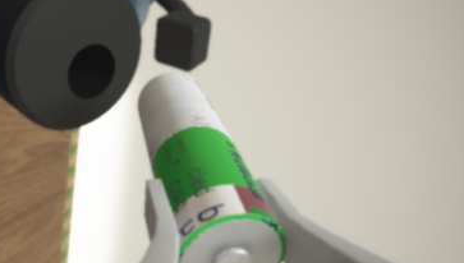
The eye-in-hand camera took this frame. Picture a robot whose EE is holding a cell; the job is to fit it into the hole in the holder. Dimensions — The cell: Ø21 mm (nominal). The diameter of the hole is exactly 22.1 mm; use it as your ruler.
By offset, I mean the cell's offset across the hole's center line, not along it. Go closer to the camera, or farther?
Farther.

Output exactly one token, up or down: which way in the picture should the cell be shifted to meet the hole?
down

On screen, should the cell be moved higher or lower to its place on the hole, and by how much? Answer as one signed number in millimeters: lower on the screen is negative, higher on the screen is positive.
-2.2 mm

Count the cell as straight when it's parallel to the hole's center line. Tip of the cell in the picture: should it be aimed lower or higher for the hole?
lower

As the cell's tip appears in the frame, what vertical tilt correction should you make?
Tip tilted down

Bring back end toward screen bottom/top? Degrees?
Toward screen top, 16°

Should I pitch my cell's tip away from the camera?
No.

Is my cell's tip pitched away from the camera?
Yes.
